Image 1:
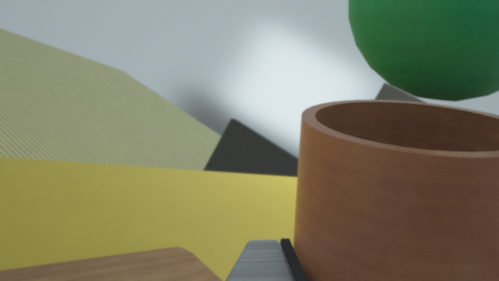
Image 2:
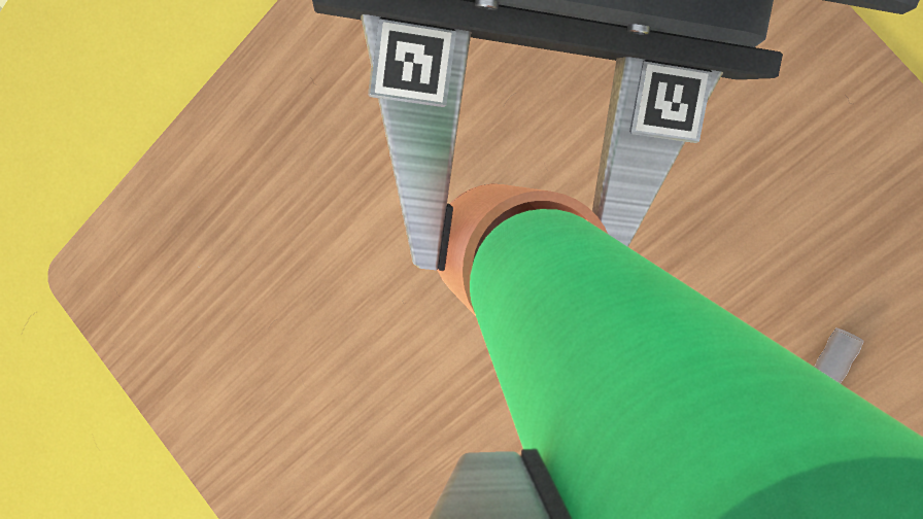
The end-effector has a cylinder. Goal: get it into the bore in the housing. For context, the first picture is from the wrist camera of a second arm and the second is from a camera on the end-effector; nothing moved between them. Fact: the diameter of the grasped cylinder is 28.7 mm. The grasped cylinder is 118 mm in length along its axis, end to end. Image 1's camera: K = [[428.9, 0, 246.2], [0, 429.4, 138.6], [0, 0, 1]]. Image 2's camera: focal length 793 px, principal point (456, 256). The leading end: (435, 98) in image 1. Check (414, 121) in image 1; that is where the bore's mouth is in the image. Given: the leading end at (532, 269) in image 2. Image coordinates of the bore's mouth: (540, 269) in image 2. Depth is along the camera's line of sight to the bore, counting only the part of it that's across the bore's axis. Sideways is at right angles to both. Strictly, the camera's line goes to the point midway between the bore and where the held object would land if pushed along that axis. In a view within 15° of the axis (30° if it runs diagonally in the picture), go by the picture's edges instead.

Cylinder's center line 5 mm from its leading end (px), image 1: (441, 63)
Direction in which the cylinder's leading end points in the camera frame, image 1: [-0.10, 0.98, 0.19]
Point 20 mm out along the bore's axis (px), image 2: (568, 284)
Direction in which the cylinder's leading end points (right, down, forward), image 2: [-0.07, -0.19, 0.98]
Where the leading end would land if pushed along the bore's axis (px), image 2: (528, 266)
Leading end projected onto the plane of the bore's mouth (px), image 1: (431, 121)
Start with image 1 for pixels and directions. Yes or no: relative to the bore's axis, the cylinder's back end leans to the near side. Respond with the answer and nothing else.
No
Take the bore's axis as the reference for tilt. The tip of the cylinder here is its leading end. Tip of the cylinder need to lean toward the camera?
No
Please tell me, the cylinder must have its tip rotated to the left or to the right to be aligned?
To the right.
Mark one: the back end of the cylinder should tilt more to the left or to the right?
left
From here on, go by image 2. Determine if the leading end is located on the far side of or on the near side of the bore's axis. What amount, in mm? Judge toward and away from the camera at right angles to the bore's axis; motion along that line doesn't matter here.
Near side, 2 mm
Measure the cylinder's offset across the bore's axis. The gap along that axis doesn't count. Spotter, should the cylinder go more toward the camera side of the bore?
No
